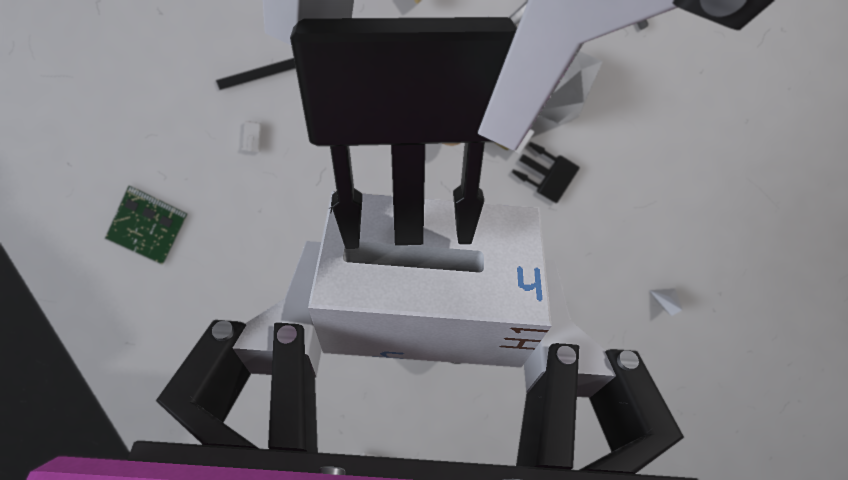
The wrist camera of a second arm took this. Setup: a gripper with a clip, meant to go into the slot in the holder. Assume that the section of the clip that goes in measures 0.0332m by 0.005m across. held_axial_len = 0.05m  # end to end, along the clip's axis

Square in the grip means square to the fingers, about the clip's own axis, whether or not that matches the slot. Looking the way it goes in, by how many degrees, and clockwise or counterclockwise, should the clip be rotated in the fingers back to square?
It should be rotated 30° clockwise back to square.
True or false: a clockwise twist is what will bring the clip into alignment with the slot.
True
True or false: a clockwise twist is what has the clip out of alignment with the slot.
False
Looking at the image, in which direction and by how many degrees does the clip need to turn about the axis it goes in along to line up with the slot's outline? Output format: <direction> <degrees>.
clockwise 6
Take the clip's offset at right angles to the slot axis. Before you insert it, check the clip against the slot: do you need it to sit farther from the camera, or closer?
Closer
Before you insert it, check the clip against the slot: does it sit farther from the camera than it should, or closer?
Farther
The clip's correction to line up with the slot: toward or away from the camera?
Toward
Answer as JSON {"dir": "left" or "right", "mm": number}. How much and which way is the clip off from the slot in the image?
{"dir": "left", "mm": 2}
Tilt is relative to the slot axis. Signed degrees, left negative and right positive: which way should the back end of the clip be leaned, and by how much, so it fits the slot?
+3°
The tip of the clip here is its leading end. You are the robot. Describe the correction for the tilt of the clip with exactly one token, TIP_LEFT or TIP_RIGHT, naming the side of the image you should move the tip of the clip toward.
TIP_LEFT
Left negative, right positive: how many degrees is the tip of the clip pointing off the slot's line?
3°
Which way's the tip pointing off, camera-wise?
Toward the camera.
